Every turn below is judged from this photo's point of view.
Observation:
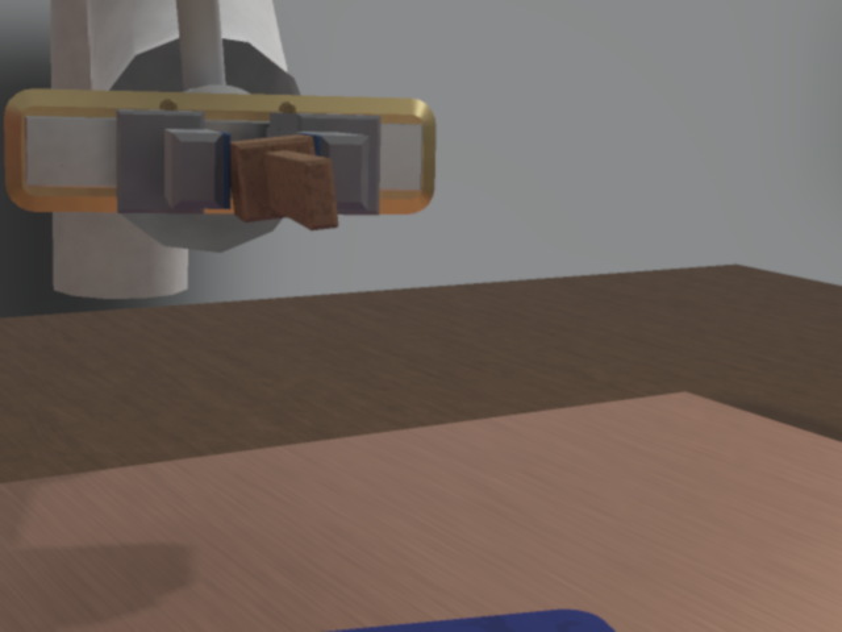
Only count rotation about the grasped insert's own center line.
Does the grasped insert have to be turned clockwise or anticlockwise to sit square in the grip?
Clockwise
